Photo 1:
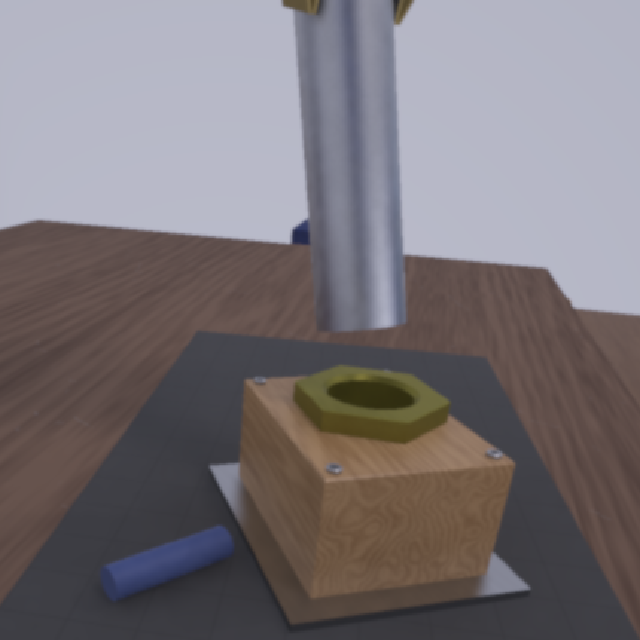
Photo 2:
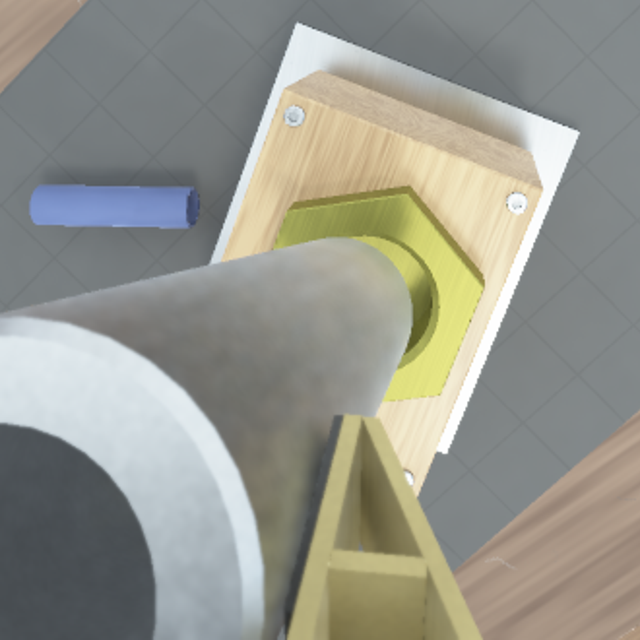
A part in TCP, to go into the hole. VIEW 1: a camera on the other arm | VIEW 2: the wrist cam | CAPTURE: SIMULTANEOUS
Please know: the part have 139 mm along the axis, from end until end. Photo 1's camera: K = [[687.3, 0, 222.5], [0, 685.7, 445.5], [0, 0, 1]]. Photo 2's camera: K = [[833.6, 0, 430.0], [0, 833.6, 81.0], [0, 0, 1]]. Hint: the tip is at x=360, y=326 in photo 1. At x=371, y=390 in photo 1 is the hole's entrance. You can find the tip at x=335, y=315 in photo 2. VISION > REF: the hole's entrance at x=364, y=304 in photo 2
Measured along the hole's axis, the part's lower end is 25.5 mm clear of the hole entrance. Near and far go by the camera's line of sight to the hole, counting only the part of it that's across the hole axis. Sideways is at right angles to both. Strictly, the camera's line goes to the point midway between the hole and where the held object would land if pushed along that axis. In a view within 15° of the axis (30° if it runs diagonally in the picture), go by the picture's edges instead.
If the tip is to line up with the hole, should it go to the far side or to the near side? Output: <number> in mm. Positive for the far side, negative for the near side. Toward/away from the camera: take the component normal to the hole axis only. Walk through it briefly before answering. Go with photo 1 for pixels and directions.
Photo 1: tip at x=360, y=326, hole at x=371, y=390
Photo 2: tip at x=335, y=315, hole at x=364, y=304
Let g be the gap along the axis, d the offset away from photo 1's camera, and s the offset to the right in photo 1
s ≈ -7.6 mm
In photo 1 it looks 24.8 mm out along the axis: 0.94 g + 0.35 d = 24.8
In photo 2 it looks 4.3 mm out along the axis: 0.39 g - 0.8 d + 0.46 s = 4.3
Solving: g = 25.4 mm, d = 2.6 mm
=> -2.6
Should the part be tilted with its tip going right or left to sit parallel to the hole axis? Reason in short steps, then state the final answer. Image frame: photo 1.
Tip at x=360, y=326
50 mm back along its center line: x=353, y=192
If it were straight, that would be at x=379, y=192
The difference has a component of 26.4 px left
At about 2.74 px/mm, that's 26.4 / 2.74 = 9.6 mm
Its rear end leans asin(9.6 / 50) = 11° that way, so its tip points right
=> left
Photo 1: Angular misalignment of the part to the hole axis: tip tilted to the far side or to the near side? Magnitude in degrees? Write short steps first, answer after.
If it were straight, the part would be seen about 74° from end-on
It's seen about 85° from end-on
Its rear end leans 85 - 74 = 11° to the far side, so its tip points to the near side
=> 11° to the near side
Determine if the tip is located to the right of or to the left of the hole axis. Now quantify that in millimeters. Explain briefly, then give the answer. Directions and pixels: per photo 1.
Tip at x=360, y=326, hole at x=371, y=390
Gap along the axis ≈ 25.5 mm
Pushed straight in, it lands at x=352, y=386
Its miss has a component of 19.0 px left
Scale that way ≈ 2.49 px/mm
Offset = 19.0 / 2.49 = 7.6 mm
=> 7.6 mm left
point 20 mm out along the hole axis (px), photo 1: x=378, y=343
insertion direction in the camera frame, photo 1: [-0.04, 0.90, 0.44]
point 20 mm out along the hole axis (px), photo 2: x=352, y=337
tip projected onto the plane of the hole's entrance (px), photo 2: x=352, y=275
